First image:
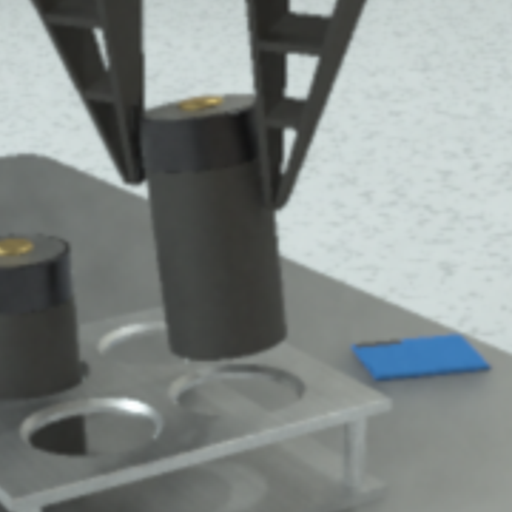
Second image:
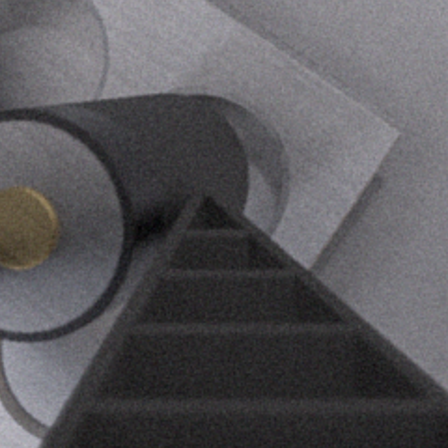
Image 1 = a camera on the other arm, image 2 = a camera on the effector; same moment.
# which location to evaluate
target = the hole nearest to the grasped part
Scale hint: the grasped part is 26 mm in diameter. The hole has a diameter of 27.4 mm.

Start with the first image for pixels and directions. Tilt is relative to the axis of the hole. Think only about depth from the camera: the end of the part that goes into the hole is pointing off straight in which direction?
Toward the camera
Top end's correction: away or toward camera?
toward
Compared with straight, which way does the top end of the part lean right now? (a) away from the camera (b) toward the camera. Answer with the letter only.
a
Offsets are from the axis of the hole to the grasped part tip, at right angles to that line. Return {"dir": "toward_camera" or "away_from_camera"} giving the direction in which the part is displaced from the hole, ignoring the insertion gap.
{"dir": "away_from_camera"}
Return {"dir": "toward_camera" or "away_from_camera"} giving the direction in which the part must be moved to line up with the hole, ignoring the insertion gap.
{"dir": "toward_camera"}
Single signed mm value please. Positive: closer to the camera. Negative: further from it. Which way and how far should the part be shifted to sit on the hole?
2.3
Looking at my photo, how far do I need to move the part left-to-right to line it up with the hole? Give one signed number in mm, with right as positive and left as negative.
+1.7 mm
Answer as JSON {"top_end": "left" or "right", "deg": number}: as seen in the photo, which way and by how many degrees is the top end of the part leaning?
{"top_end": "left", "deg": 5}
